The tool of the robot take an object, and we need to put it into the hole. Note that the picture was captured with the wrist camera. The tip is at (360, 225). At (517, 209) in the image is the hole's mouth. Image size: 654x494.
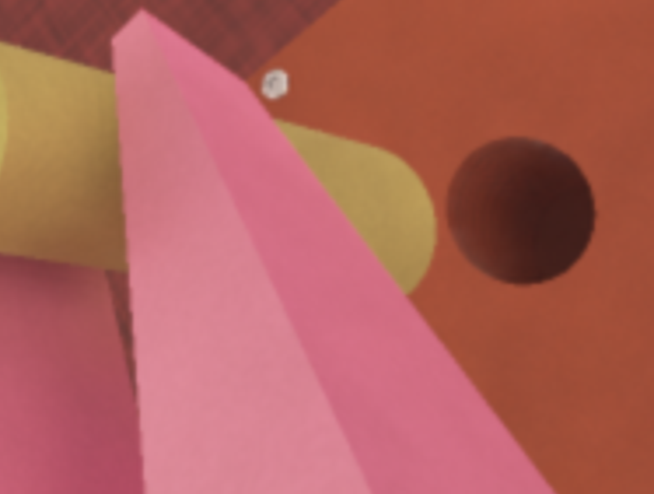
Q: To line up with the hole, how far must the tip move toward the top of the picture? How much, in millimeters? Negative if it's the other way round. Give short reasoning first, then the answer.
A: Tip at (360, 225), hole at (517, 209)
Gap along the axis ≈ 40.9 mm
Pushed straight in, it lands at (492, 278)
Its miss has a component of 73.9 px toward the bottom of the picture
Scale that way ≈ 6.26 px/mm
Offset = 73.9 / 6.26 = 11.8 mm
=> 11.8
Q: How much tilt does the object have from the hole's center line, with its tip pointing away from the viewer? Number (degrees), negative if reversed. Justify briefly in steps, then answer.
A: Tip at (360, 225)
50 mm back along its center line: (129, 175)
If it were straight, that would be at (147, 139)
The difference has a component of 4.0 px away from the viewer
At about 6.7 px/mm, that's 4.0 / 6.7 = 0.6 mm
Its back end leans asin(0.6 / 50) = 1° that way, so its tip points toward the viewer
=> -1
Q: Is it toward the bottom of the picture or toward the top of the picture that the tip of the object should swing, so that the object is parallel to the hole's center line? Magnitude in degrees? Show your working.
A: Tip at (360, 225)
50 mm back along its center line: (129, 175)
If it were straight, that would be at (147, 139)
The difference has a component of 40.3 px toward the bottom of the picture
At about 8.33 px/mm, that's 40.3 / 8.33 = 4.8 mm
Its back end leans asin(4.8 / 50) = 6° that way, so its tip points toward the top of the picture
=> Down, 6 deg
